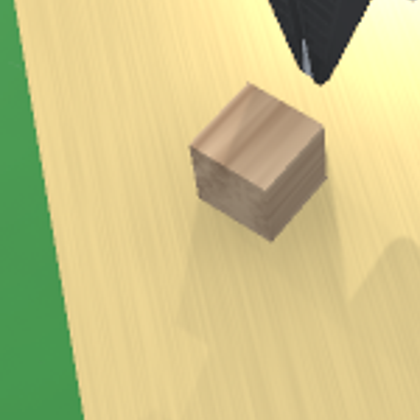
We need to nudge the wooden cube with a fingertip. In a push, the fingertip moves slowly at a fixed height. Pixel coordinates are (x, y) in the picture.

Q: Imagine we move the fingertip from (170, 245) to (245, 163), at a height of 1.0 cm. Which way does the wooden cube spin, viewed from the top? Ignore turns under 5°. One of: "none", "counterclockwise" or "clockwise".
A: clockwise
